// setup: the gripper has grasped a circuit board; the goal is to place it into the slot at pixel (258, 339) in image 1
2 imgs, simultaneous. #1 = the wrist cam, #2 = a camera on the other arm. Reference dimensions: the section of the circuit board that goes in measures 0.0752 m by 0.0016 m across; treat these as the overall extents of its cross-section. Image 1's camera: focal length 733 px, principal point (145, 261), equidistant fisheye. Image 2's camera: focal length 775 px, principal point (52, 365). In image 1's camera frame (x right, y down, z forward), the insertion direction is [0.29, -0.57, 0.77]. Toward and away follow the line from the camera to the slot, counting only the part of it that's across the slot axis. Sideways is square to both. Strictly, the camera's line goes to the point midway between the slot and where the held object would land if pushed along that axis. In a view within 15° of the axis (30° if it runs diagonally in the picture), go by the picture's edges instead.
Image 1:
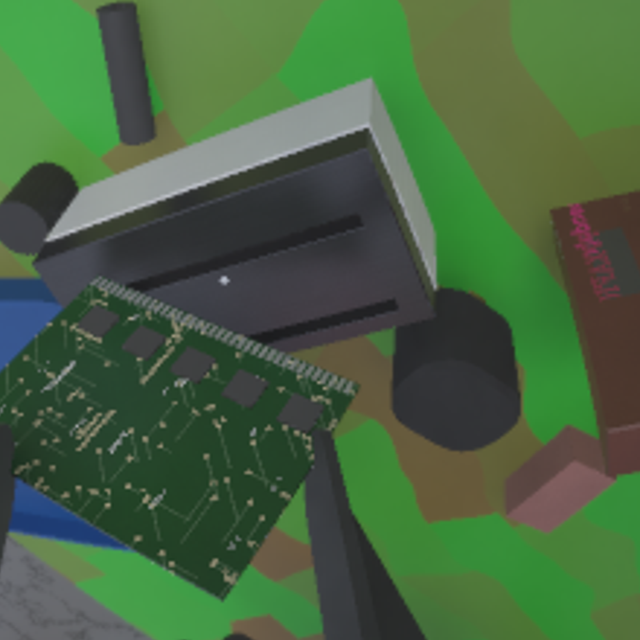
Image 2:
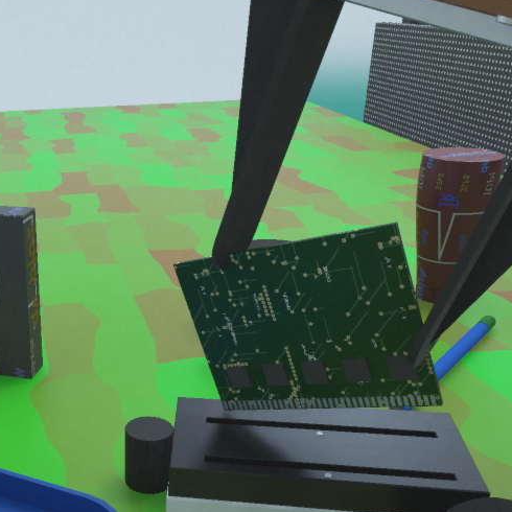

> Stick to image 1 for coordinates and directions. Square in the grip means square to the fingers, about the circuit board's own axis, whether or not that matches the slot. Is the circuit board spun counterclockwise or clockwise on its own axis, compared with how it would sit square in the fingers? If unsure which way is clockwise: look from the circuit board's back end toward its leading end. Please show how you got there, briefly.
Across its leading end, its midline runs from (103, 278) to (353, 383)
Square in the fingers, that would run from (101, 266) to (350, 395)
So it's rolled about 7° counterclockwise
Answer: counterclockwise

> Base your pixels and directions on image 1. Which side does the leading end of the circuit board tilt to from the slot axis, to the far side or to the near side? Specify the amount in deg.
11° to the near side

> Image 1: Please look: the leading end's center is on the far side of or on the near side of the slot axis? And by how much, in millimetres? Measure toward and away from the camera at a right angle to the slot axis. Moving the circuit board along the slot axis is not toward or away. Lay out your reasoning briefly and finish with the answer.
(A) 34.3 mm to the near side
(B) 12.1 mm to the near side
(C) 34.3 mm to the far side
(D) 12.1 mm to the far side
Image 1: leading end at (219, 327), slot at (258, 339)
Image 2: leading end at (323, 407), slot at (326, 467)
Let g be the gap along the axis, d the offset away from image 1's camera, and s the offset to the right in image 1
s ≈ -10.6 mm
In image 1 it looks -0.4 mm out along the axis: 0.67 g + 0.74 d + 0.03 s = -0.4
In image 2 it looks 19.6 mm out along the axis: 0.85 g - 0.47 d - 0.25 s = 19.6
Solving: g = 13.2 mm, d = -12.1 mm
Answer: B

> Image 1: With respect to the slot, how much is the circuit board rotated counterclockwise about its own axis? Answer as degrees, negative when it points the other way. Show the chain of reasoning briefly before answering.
Across its leading end, its midline runs from (103, 278) to (353, 383)
Matched to the slot, that would run from (123, 325) to (344, 328)
So it's rolled about 27° clockwise
Answer: -27

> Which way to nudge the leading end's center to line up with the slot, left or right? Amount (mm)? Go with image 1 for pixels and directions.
10.6 mm right

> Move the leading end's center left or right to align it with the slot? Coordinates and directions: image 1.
right
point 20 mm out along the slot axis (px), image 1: (244, 392)
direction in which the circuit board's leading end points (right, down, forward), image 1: [0.58, -0.59, 0.56]
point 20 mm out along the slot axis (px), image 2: (333, 413)
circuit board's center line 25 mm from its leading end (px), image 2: (302, 341)
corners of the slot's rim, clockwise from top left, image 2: (204, 455), (454, 473), (457, 480), (204, 461)
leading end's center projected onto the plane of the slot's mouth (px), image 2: (318, 441)
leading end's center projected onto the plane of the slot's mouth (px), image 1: (229, 294)
